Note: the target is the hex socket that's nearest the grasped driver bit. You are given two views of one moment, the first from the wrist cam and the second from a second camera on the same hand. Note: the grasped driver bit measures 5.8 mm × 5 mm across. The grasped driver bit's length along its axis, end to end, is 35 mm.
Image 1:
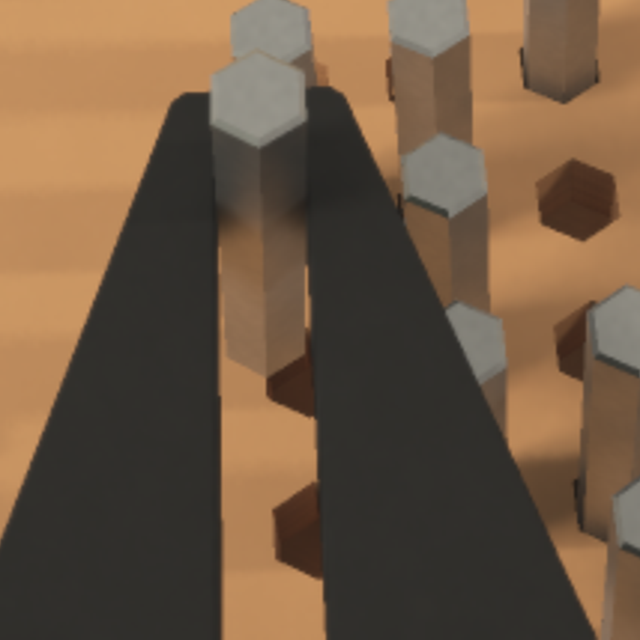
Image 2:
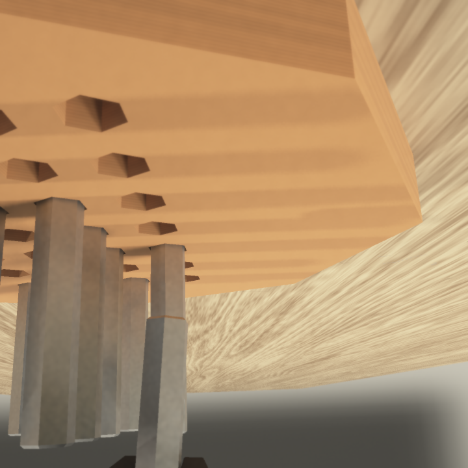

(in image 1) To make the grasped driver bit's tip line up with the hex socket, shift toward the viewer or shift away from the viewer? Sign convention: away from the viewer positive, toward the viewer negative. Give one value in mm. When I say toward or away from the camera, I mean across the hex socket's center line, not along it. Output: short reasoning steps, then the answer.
Image 1: tip at (265, 335), hex socket at (307, 371)
Image 2: tip at (167, 319), hex socket at (156, 228)
Let g be the gap along the axis, d the offset away from image 1's camera, and s the offset to the right in image 1
s ≈ -2.3 mm
In image 1 it looks 2.6 mm out along the axis: 0.39 g + 0.92 d + 0.01 s = 2.6
In image 2 it looks 11.7 mm out along the axis: 0.95 g + 0.29 d + 0.08 s = 11.7
Solving: g = 13.4 mm, d = -2.8 mm
Answer: 2.8

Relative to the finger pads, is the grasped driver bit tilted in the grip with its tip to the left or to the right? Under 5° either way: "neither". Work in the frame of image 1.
neither

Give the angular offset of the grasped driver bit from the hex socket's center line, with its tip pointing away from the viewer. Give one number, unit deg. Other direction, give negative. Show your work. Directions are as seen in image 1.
If it were straight, the grasped driver bit would be seen about 24° from end-on
It's seen about 21° from end-on
Its back end leans 24 - 21 = 3° toward the viewer, so its tip points away from the viewer
Answer: 3

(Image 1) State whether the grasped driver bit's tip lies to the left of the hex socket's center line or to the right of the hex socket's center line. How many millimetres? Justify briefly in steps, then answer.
Tip at (265, 335), hex socket at (307, 371)
Gap along the axis ≈ 13.3 mm
Pushed straight in, it lands at (279, 415)
Its miss has a component of 34.4 px to the left
Scale that way ≈ 14.86 px/mm
Offset = 34.4 / 14.86 = 2.3 mm
Answer: Left, 2.3 mm

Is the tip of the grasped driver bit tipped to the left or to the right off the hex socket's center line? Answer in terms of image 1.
Left

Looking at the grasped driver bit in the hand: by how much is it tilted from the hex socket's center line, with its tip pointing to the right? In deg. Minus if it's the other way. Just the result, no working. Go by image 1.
-3

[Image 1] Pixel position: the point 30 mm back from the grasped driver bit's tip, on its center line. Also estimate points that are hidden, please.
(259, 132)

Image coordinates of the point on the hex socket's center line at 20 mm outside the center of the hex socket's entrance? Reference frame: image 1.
(287, 243)

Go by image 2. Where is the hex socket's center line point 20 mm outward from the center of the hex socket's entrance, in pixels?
(156, 374)

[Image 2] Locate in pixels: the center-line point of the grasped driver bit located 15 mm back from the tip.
(160, 443)

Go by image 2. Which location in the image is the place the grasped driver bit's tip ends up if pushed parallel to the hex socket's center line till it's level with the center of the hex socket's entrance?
(167, 221)
